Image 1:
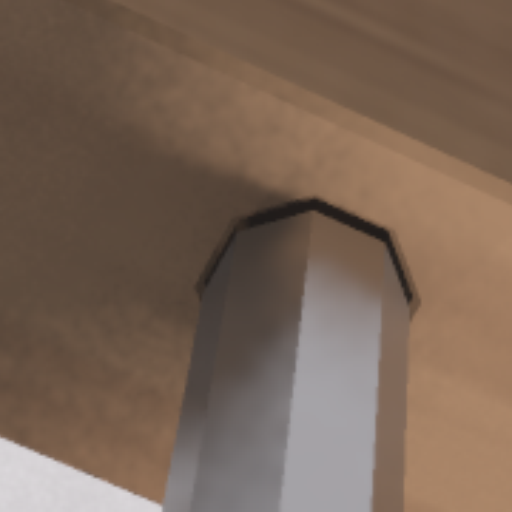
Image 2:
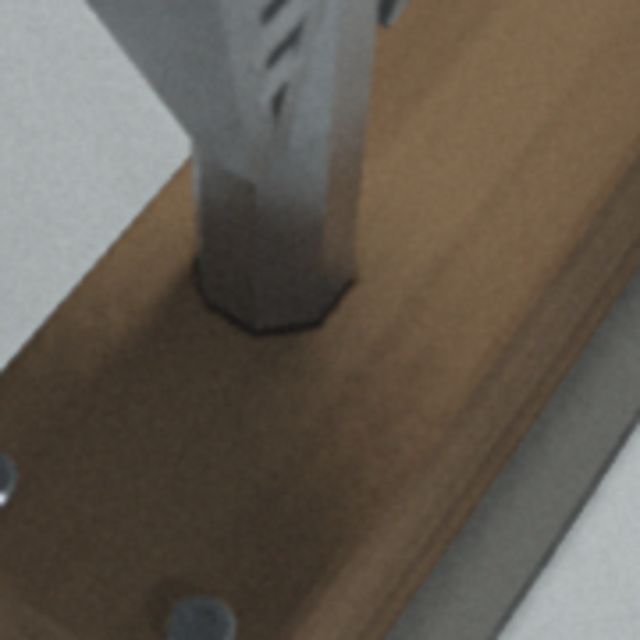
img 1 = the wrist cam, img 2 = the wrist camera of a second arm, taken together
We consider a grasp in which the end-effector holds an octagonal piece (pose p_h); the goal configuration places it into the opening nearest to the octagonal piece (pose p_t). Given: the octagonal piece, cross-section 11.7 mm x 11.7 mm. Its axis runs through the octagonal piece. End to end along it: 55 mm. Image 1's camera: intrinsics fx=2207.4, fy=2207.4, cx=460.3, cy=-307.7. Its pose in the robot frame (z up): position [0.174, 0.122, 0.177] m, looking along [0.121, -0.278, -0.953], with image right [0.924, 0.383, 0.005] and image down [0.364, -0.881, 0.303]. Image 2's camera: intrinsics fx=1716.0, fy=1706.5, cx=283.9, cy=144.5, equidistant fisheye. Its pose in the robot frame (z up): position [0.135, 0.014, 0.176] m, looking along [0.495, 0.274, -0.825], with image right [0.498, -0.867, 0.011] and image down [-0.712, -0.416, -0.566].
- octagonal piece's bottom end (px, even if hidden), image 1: (307, 295)
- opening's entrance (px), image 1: (308, 294)
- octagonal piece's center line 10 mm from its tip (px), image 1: (296, 394)
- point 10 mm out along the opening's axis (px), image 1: (297, 392)
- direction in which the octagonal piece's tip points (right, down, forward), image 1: [0.00, -0.30, 0.95]
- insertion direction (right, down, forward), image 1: [-0.01, -0.30, 0.95]
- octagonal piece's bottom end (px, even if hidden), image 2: (273, 264)
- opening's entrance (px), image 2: (273, 264)
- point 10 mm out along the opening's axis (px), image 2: (274, 197)
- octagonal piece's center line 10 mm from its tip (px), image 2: (274, 196)
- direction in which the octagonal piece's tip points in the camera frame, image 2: [-0.01, 0.56, 0.83]
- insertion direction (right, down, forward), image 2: [-0.01, 0.57, 0.82]
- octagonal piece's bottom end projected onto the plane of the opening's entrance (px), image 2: (273, 265)
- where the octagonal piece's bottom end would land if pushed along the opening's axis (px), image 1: (307, 294)
